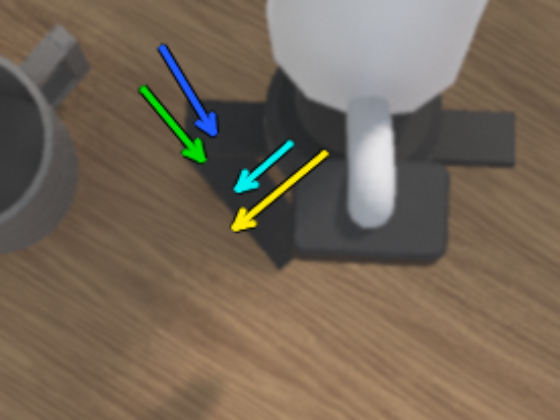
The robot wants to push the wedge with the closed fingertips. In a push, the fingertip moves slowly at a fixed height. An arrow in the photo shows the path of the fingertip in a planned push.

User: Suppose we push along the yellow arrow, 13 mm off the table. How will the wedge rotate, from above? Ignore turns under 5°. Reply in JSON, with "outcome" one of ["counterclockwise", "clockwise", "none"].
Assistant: {"outcome": "clockwise"}
